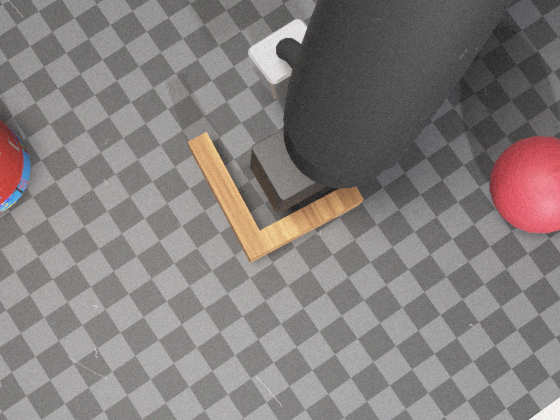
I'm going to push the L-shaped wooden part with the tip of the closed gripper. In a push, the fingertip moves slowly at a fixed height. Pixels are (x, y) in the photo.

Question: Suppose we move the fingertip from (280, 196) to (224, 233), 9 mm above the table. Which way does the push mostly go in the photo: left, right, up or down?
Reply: left

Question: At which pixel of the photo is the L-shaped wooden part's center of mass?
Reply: (264, 206)

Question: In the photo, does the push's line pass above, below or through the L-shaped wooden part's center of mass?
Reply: Through it

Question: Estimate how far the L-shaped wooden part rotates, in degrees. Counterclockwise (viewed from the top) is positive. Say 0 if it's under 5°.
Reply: 0
